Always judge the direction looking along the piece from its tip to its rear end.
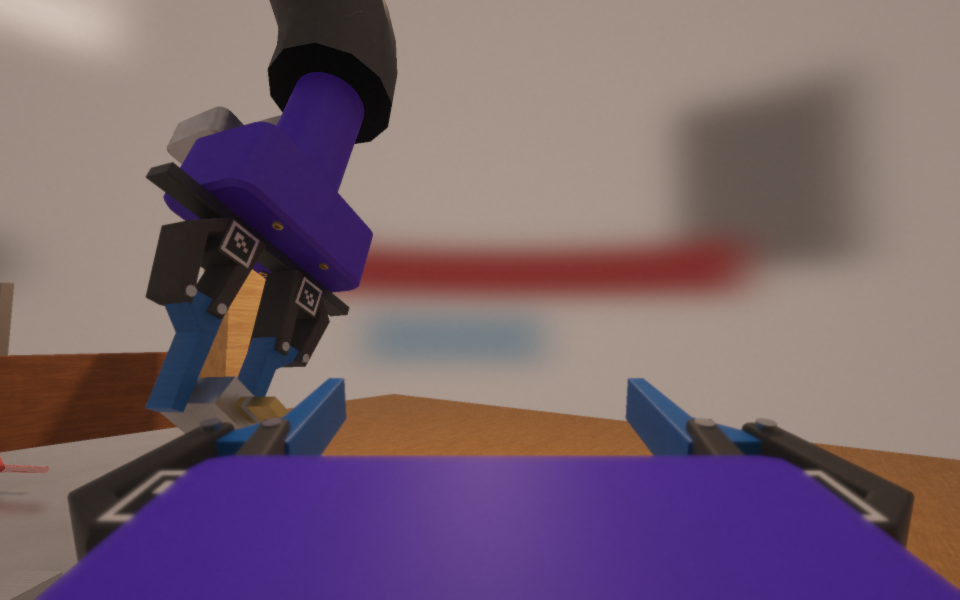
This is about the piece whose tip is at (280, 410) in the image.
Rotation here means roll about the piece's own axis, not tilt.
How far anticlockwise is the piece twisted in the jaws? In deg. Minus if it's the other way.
-19
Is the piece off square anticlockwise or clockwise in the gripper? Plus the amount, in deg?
clockwise, 19°
